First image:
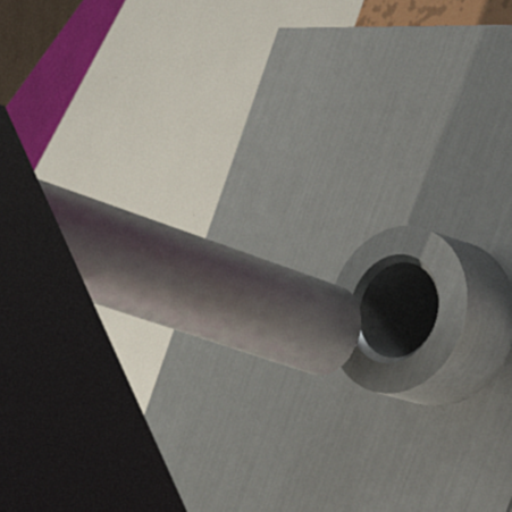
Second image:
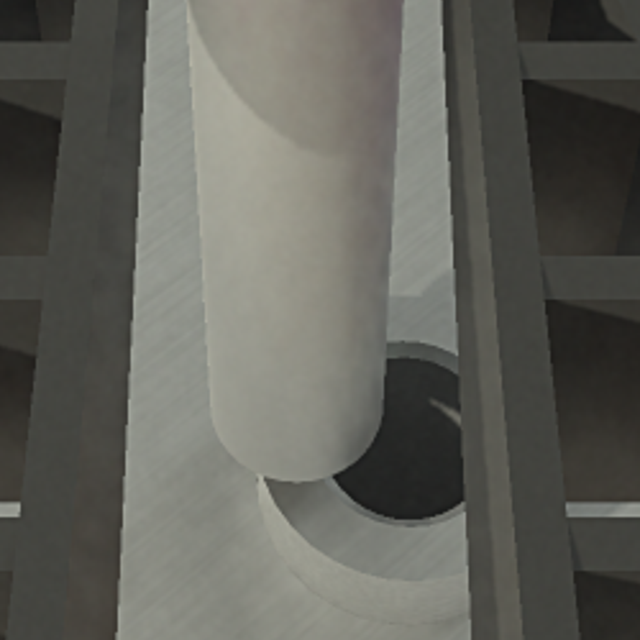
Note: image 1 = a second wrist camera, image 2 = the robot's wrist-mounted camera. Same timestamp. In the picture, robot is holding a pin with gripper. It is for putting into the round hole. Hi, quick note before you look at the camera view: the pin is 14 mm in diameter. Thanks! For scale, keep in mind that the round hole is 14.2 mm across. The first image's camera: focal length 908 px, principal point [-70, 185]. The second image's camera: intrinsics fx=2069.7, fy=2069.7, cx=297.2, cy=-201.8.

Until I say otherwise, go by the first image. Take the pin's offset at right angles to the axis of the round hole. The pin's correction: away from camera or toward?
Toward the camera.
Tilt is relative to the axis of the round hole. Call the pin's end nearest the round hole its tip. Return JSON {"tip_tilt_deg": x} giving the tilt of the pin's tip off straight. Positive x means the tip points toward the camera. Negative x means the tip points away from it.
{"tip_tilt_deg": 2.4}
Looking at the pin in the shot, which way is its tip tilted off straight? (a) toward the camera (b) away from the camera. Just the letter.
a
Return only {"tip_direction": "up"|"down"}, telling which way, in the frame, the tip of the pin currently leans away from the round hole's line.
{"tip_direction": "down"}
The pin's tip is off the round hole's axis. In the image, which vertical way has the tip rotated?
Down
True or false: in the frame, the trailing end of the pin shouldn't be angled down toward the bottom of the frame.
False
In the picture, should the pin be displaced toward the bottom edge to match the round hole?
No
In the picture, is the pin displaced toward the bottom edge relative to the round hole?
Yes
